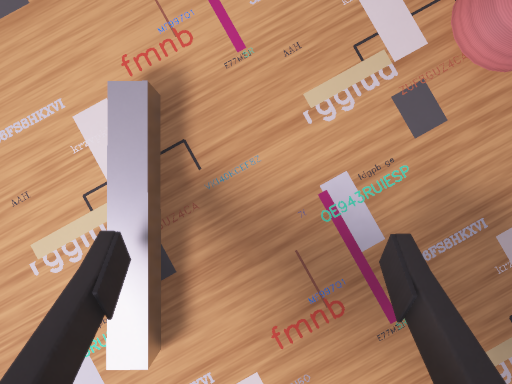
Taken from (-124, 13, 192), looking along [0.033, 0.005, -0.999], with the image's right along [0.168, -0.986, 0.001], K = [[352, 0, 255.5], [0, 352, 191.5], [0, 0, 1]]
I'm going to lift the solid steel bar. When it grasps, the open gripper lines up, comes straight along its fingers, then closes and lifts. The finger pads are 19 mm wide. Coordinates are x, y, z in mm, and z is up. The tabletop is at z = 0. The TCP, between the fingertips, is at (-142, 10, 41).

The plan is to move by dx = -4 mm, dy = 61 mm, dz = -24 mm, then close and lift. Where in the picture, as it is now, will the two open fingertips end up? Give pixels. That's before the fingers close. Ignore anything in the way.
(22, 227) and (244, 229)

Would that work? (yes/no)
yes
